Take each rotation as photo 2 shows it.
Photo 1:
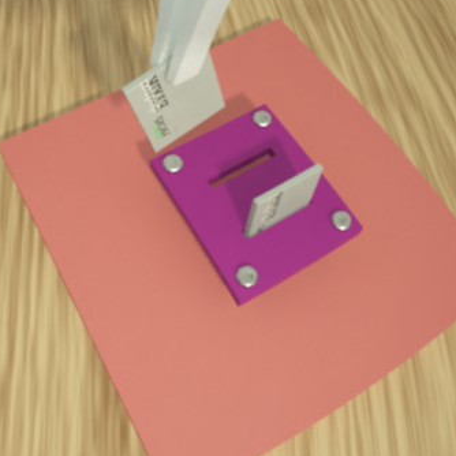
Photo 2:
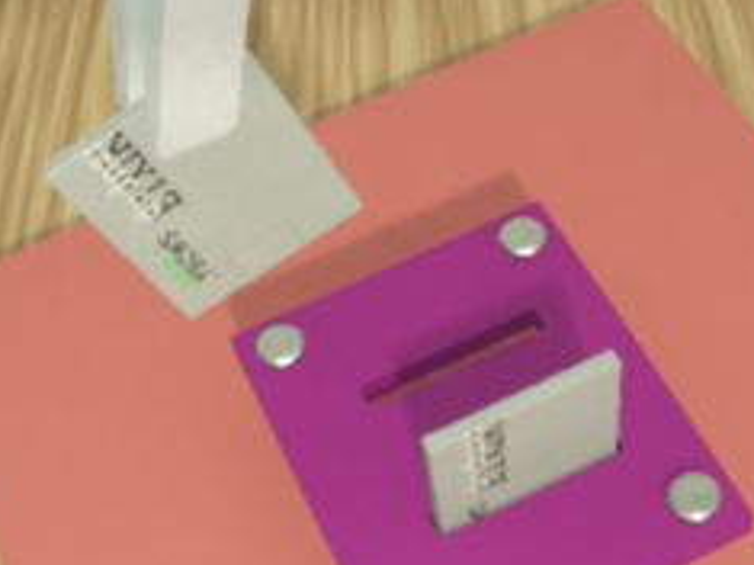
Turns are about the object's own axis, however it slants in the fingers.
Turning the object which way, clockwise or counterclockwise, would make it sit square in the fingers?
Counterclockwise

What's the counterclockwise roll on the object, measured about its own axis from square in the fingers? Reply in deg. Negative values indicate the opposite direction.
-9
